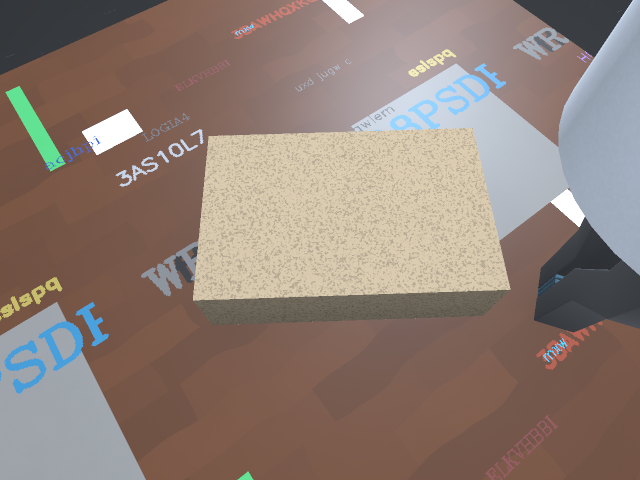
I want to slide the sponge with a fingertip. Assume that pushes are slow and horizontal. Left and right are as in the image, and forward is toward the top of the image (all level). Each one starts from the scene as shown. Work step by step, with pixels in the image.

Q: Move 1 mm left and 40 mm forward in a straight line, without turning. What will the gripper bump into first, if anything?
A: Path of the gripper's tip: [556, 299] to [532, 210]
Height above the table: 7 mm to 7 mm
Nothing is in the way.
Answer: Nothing

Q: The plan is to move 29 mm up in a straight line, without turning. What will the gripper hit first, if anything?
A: Path of the gripper's tip: [556, 299] to [598, 269]
Height above the table: 7 mm to 37 mm
Nothing is in the way.
Answer: Nothing

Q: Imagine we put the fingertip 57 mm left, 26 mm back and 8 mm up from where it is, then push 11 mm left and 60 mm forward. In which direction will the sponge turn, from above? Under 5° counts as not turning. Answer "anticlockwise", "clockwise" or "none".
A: Center of mass: [344, 225]
Path: [418, 364] to [375, 214]
Looking along the push, its line passes 14 mm right of the center of mass.
Pushing on the right turns it counterclockwise.
Answer: anticlockwise

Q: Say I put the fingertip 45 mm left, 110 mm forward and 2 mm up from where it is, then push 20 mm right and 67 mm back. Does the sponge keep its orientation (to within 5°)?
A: Center of mass: [344, 225]
Path: [413, 84] to [475, 201]
Looking along the push, its line passes 58 mm left of the center of mass.
Pushing on the left turns it clockwise.
Answer: No

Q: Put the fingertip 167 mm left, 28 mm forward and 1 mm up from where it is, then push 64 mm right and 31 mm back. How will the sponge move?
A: Center of mass: [344, 225]
Path: [137, 236] to [289, 308]
Looking along the push, its line passes 38 mm right of the center of mass.
Pushing on the right turns it counterclockwise.
Answer: It slides, and turns counterclockwise by about 20° (seen from above).
